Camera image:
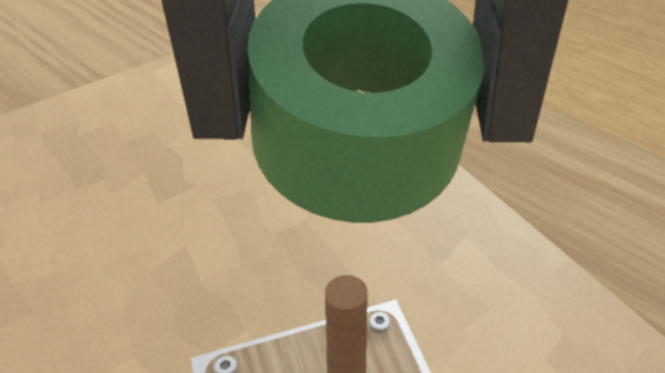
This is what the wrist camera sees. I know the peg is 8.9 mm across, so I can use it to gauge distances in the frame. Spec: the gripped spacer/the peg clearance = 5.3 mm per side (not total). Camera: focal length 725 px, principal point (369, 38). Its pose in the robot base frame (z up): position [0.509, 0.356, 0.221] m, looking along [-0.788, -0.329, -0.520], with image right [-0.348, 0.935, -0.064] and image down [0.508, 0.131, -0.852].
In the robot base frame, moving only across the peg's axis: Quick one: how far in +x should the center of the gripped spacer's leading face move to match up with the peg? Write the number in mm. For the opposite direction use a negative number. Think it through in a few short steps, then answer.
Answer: Move right ≈ -2.1 mm, along [-0.37, 0.93, -0.08]
Move away from the camera ≈ 5.1 mm, along [-0.93, -0.37, -0.03]
x: -2.1 × -0.37 + 5.1 × -0.93 = -4.0 mm
Final answer: -4.0

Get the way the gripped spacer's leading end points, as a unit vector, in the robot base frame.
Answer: [-0.13, -0.21, -0.97]

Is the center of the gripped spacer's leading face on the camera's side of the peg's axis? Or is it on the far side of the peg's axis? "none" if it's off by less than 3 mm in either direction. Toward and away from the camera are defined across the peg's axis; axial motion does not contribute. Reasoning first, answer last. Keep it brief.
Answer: Leading end at (357, 133), peg at (346, 291)
Gap along the axis ≈ 44.9 mm
Pushed straight on, it lands at (356, 312)
Its miss has a component of 20.5 px towards the camera
Scale that way ≈ 3.98 px/mm
Offset = 20.5 / 3.98 = 5.2 mm
Final answer: Camera's side

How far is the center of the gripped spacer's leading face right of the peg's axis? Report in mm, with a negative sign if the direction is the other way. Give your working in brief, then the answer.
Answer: Leading end at (357, 133), peg at (346, 291)
Gap along the axis ≈ 44.9 mm
Pushed straight on, it lands at (356, 312)
Its miss has a component of 10.2 px right
Scale that way ≈ 4.9 px/mm
Offset = 10.2 / 4.9 = 2.1 mm
Final answer: +2.1

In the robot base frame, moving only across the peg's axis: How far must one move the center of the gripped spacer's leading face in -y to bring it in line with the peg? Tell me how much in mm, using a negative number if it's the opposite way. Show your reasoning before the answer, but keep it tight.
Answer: Move right ≈ -2.1 mm, along [-0.37, 0.93, -0.08]
Move away from the camera ≈ 5.1 mm, along [-0.93, -0.37, -0.03]
y: -2.1 × 0.93 + 5.1 × -0.37 = -3.8 mm
Final answer: +3.8

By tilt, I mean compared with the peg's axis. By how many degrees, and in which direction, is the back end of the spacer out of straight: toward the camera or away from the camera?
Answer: 13°, toward the camera

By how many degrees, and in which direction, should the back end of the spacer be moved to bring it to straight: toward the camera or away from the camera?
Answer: 13°, away from the camera

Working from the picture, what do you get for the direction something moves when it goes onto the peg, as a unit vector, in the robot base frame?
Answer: [0.05, -0.06, -1.00]
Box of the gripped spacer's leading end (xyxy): [251, 60, 461, 223]
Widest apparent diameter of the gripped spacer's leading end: 210 px
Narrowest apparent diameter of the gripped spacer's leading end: 163 px
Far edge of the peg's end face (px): (346, 275)
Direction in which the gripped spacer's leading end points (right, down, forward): [-0.09, 0.73, 0.68]
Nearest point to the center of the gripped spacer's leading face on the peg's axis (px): (345, 115)
